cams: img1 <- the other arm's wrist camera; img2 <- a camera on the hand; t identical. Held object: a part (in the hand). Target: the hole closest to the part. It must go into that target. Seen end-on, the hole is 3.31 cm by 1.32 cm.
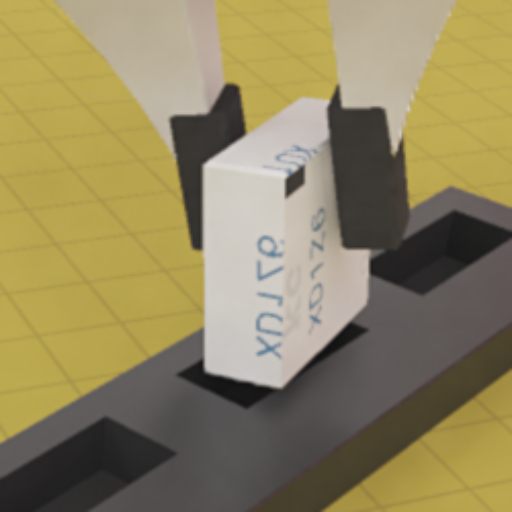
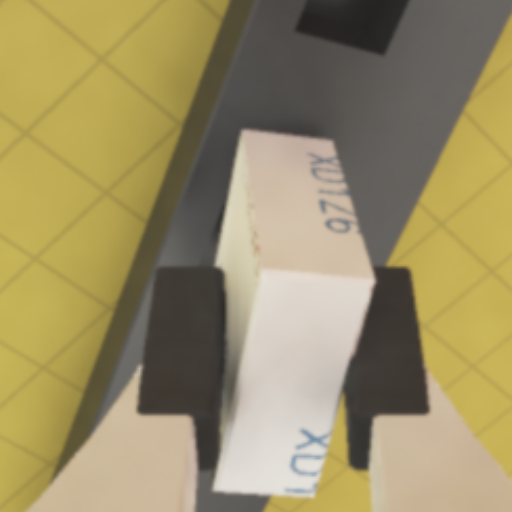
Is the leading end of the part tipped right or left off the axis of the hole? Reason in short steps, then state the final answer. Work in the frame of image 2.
Leading end at [265, 233]
30 mm back along its center line: [287, 377]
If it were straight, that would be at [318, 381]
The difference has a component of 27.9 px left
At about 8.71 px/mm, that's 27.9 / 8.71 = 3.2 mm
Its back end leans asin(3.2 / 30) = 6° that way, so its leading end points right
=> right
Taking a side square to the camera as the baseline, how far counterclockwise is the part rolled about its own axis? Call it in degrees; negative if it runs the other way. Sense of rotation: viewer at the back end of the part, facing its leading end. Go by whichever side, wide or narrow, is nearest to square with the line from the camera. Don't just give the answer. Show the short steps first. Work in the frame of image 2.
Across its leading end, its midline runs from [226, 229] to [303, 237]
Square to the camera, that would run from [226, 239] to [303, 227]
So it's rolled about 18° clockwise
=> -18
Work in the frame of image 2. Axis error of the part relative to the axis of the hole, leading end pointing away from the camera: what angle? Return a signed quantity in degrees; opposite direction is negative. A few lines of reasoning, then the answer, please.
If it were straight, the part would be seen about 37° from end-on
It's seen about 34° from end-on
Its back end leans 37 - 34 = 3° closer to the camera, so its leading end points farther from the camera
=> 3
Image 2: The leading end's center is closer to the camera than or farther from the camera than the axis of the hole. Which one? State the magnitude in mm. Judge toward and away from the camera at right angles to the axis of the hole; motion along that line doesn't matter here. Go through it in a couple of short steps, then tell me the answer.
Image 2: leading end at [265, 233], hole at [254, 244]
Image 1: leading end at [288, 339], hole at [275, 351]
Let g be the gap along the axis, d the offset away from image 2's camera, and s the offset to the right in image 2
s ≈ 2.0 mm
In image 2 it looks -1.0 mm out along the axis: 0.61 g + 0.79 d - 0.01 s = -1.0
In image 1 it looks 2.1 mm out along the axis: 0.87 g - 0.5 d + 0.04 s = 2.1
Solving: g = 1.1 mm, d = -2.1 mm
=> 2.1 mm closer
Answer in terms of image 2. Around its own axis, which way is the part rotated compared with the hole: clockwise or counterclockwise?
counterclockwise
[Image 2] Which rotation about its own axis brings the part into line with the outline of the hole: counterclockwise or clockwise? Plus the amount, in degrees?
10 degrees clockwise
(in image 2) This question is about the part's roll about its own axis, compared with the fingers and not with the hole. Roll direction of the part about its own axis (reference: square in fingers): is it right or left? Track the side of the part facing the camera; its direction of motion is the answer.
right
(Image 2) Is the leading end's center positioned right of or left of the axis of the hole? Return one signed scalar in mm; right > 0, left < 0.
2.0
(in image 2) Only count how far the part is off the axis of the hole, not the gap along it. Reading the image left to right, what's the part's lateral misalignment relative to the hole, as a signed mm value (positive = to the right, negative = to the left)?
+2.0 mm
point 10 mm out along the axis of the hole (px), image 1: [283, 294]
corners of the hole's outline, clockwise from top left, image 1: [174, 375], [300, 300], [370, 329], [246, 409]
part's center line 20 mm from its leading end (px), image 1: [291, 217]
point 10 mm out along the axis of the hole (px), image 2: [268, 287]
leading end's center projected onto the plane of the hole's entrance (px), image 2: [263, 228]
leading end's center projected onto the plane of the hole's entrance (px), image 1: [287, 346]
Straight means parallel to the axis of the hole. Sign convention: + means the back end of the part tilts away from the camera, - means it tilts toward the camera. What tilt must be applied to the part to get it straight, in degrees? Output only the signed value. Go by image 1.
-4
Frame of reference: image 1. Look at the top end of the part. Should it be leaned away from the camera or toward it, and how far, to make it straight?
Toward the camera, 4 degrees
